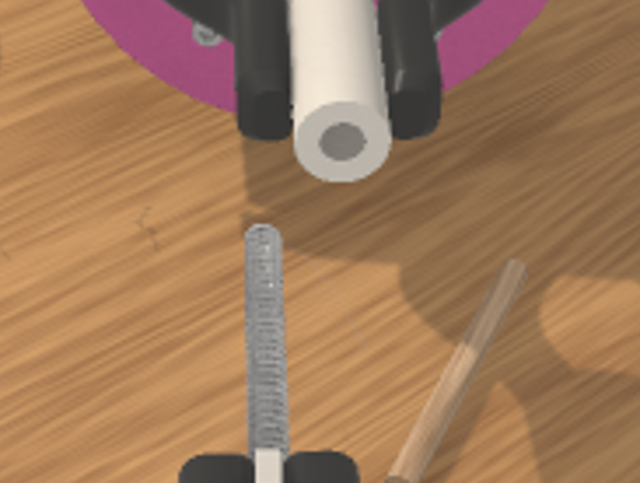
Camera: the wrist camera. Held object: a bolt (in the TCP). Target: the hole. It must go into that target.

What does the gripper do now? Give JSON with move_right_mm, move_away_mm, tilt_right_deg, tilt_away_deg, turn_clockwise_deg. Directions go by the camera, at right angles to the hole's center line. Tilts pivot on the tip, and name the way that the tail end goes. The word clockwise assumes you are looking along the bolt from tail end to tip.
{"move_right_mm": 9.3, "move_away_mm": 2.4, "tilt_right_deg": 0, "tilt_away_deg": 0, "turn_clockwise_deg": 0}
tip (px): [262, 237]
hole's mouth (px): [342, 143]
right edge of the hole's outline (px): [365, 141]
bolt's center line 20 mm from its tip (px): [266, 380]
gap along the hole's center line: 17.7 mm
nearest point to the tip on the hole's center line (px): [351, 249]
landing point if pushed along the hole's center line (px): [259, 129]
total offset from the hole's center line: 9.6 mm
